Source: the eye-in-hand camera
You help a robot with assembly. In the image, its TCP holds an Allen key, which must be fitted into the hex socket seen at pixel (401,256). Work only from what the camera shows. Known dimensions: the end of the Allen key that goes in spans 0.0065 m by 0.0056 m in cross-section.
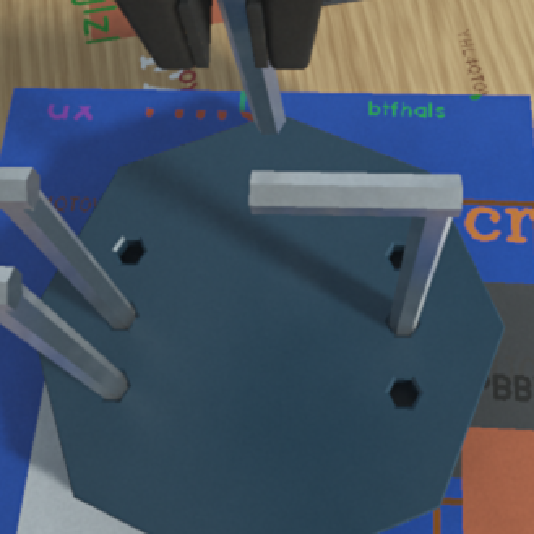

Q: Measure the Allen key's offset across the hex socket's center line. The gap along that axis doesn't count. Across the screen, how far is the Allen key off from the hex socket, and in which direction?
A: 29 mm to the left

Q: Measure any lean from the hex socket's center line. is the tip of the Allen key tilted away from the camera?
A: yes

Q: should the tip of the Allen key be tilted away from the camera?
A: no

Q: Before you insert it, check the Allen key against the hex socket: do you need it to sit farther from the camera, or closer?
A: Closer

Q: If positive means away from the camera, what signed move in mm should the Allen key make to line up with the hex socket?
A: -15 mm
